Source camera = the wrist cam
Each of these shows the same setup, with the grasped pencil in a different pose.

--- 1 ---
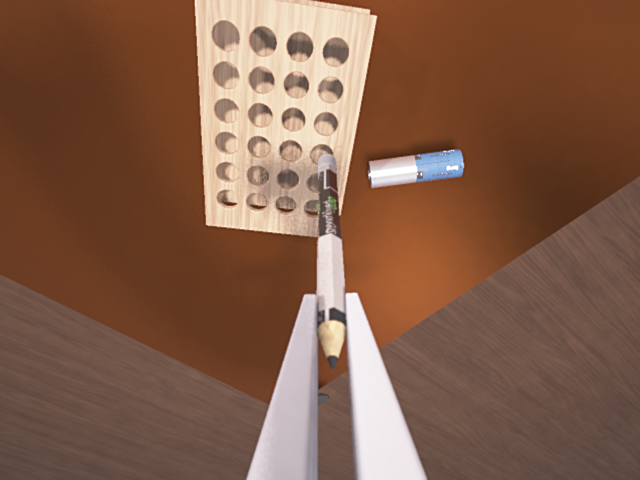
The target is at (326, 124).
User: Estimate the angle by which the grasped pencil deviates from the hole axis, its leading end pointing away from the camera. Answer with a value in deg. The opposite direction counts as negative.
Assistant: 0

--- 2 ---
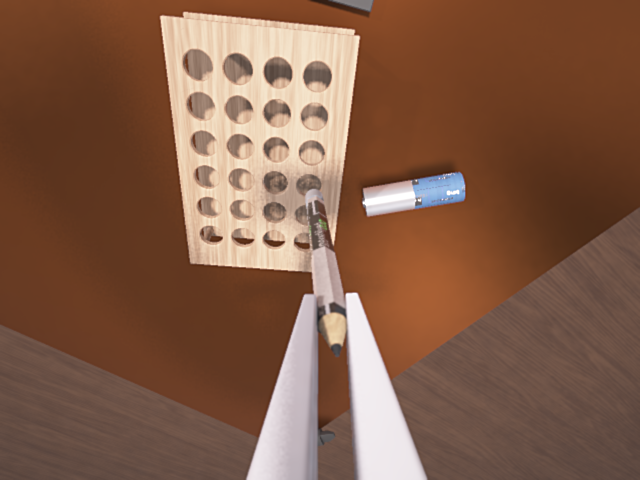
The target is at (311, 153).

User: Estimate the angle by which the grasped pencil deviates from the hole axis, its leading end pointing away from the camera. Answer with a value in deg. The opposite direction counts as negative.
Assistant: 9

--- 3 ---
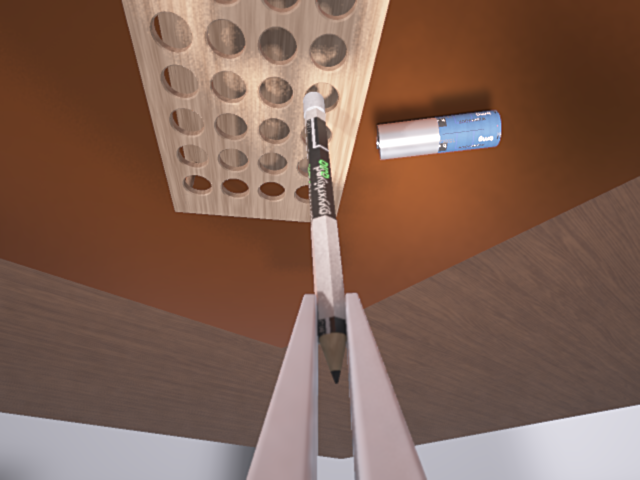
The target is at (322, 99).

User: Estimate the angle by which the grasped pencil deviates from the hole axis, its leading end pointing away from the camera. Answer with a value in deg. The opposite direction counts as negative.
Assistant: 0

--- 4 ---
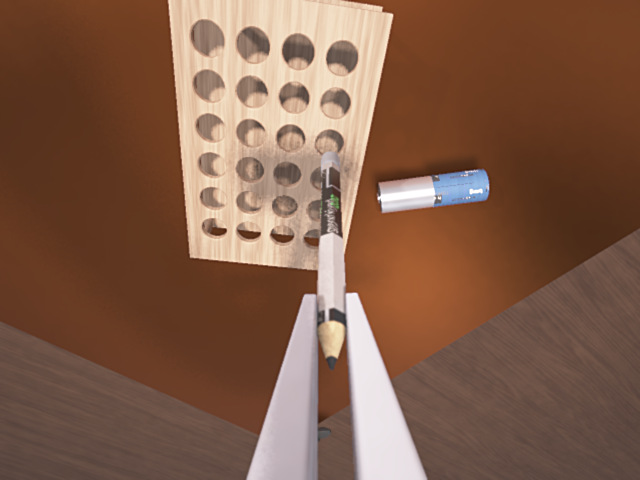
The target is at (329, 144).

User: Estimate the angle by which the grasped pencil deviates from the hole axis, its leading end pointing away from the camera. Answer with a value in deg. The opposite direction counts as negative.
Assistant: -1

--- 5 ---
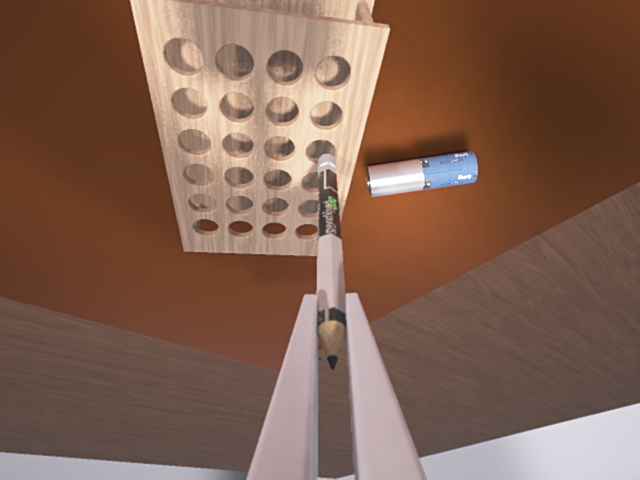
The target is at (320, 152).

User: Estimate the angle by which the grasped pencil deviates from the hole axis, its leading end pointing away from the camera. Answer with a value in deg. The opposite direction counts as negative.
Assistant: 16

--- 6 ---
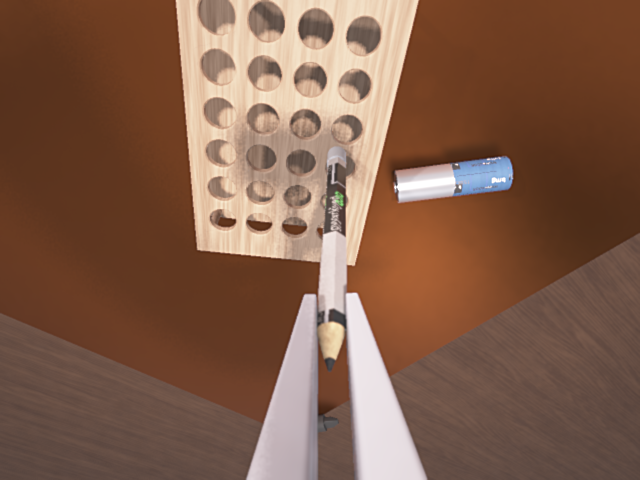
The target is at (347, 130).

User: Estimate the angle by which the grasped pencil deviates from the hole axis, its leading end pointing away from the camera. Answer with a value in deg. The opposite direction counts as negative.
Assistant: 1
